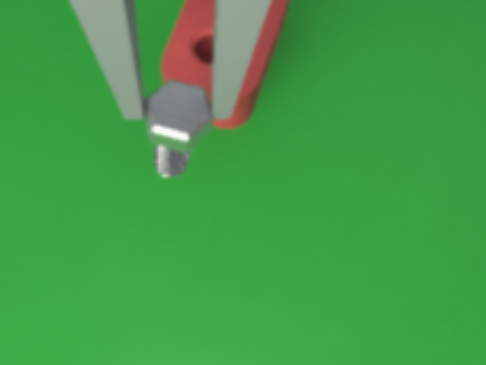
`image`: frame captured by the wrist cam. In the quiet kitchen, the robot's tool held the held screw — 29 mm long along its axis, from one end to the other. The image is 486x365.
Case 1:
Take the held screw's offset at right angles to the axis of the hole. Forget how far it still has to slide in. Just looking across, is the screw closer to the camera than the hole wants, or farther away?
closer
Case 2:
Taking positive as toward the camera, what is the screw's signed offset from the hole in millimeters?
+35.1 mm
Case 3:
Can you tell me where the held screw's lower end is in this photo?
[171, 162]
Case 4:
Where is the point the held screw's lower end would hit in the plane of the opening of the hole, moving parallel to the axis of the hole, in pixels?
[171, 171]
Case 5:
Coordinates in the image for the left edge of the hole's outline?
[195, 46]
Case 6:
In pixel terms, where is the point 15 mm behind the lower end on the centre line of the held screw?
[174, 136]
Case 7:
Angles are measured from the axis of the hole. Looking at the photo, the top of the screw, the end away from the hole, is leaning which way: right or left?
right
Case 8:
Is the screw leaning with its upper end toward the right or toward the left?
Its upper end is leaning toward the right.
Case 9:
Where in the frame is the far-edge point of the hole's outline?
[212, 32]
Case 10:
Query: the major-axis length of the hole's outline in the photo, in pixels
36
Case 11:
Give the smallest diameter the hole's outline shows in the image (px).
29
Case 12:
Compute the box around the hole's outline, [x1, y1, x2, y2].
[195, 32, 231, 61]
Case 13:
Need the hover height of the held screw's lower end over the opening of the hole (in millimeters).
6.0
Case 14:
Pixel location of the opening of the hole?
[213, 46]
